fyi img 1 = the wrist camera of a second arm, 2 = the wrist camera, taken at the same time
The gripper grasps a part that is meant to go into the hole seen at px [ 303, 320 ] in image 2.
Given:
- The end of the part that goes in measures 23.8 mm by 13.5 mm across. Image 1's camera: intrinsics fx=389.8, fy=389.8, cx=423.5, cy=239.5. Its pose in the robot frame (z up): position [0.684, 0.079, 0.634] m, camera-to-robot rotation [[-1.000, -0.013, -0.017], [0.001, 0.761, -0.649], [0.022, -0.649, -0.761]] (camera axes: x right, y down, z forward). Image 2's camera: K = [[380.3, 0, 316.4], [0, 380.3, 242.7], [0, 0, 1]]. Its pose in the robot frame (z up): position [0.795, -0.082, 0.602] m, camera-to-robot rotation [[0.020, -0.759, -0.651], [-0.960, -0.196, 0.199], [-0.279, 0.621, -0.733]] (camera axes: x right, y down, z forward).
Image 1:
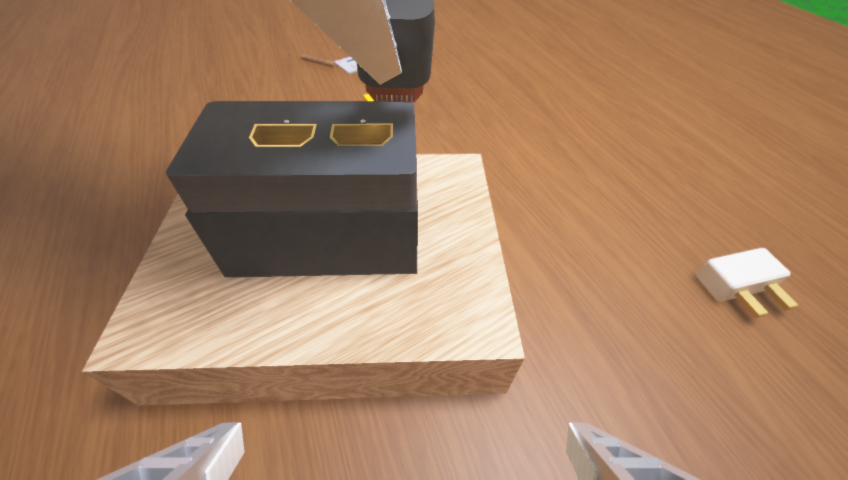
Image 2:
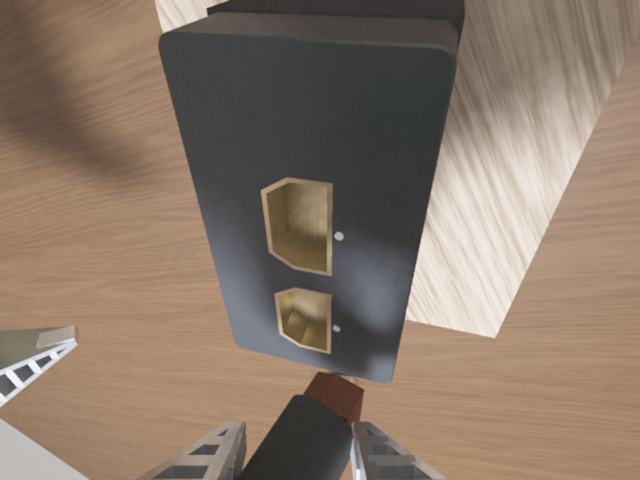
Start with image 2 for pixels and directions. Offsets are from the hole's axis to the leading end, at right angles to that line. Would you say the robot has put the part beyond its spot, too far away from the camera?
Yes
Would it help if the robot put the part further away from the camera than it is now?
No
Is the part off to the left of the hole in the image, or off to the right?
It's off to the right.
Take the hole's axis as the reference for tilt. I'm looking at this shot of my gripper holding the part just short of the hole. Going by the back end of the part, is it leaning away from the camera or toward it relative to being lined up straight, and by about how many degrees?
Away from the camera, 4°
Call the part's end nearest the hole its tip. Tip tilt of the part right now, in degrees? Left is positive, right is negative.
-15°
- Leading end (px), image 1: (394, 90)
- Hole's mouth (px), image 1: (361, 134)
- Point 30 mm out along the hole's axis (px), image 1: (353, 64)
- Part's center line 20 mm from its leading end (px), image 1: (393, 49)
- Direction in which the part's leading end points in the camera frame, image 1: [-0.05, 0.43, 0.90]
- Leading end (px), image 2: (339, 398)
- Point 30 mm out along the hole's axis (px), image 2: (263, 422)
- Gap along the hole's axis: 12.4 mm
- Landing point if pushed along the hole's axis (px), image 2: (349, 360)
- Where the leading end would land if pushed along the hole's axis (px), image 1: (395, 116)
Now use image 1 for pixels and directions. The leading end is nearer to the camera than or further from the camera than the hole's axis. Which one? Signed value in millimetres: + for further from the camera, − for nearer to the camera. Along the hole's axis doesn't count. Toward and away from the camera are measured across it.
12.6
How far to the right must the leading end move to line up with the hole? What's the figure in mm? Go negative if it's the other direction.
-15.3
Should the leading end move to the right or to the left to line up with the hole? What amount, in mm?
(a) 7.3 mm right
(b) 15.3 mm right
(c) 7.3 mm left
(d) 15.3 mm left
d
